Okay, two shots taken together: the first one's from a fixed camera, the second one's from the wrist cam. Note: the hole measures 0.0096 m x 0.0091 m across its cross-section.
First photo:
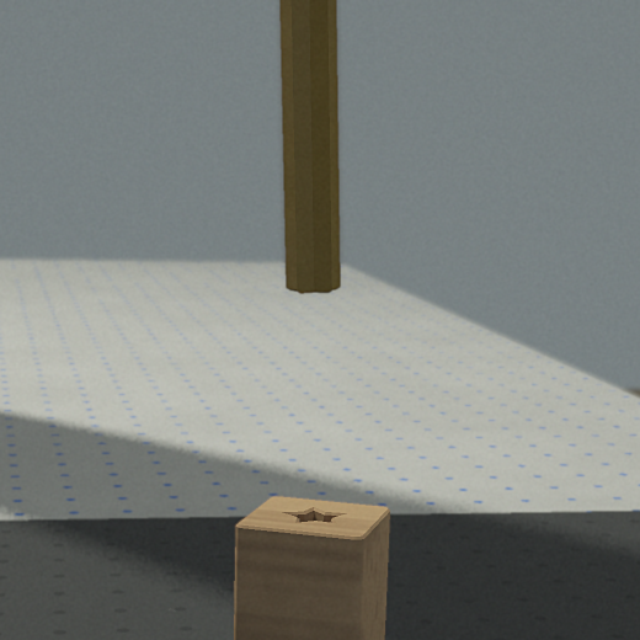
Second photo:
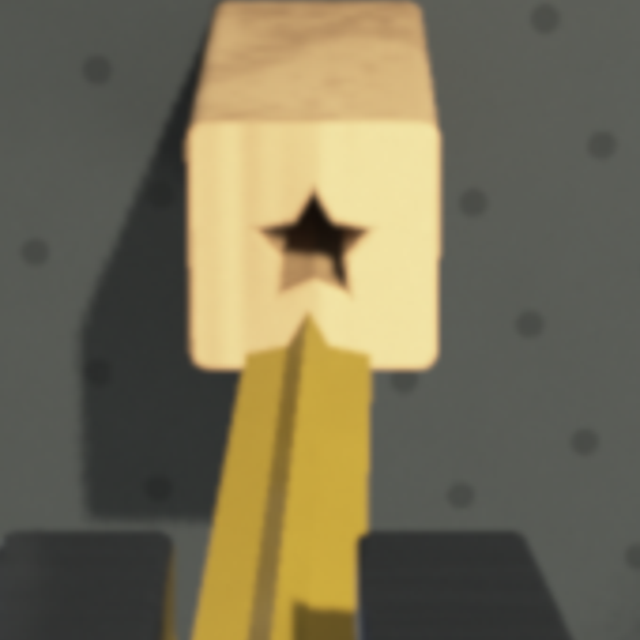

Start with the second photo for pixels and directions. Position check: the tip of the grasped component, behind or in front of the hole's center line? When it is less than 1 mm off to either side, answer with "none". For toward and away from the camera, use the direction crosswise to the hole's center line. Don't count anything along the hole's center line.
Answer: In front

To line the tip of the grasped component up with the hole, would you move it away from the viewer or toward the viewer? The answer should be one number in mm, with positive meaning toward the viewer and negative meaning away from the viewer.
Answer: -1.4

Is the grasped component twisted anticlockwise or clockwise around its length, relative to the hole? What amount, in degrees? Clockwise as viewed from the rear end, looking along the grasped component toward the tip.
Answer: 0 degrees

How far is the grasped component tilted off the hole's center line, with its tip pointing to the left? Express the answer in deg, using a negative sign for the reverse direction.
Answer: -1

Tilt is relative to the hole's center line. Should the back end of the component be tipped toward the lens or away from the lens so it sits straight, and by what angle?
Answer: Away from the lens, 2°
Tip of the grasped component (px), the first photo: (313, 291)
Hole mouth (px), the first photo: (315, 515)
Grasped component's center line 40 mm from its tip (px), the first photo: (309, 36)
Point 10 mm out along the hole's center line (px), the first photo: (316, 457)
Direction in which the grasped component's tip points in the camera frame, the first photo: [0.01, 0.97, 0.24]
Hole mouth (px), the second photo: (313, 249)
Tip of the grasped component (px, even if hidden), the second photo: (308, 371)
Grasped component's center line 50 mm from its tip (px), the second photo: (283, 613)
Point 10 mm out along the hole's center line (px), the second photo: (312, 282)
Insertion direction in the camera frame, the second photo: [0.00, -0.33, 0.95]
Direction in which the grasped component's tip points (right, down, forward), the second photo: [0.02, -0.29, 0.96]
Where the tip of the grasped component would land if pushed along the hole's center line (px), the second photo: (313, 233)
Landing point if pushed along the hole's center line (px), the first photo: (307, 514)

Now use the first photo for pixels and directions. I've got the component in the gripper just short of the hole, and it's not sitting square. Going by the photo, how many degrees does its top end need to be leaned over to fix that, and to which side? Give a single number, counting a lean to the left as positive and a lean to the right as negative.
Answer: -3°

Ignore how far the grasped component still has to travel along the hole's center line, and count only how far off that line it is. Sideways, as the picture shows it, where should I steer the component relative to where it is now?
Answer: Further right
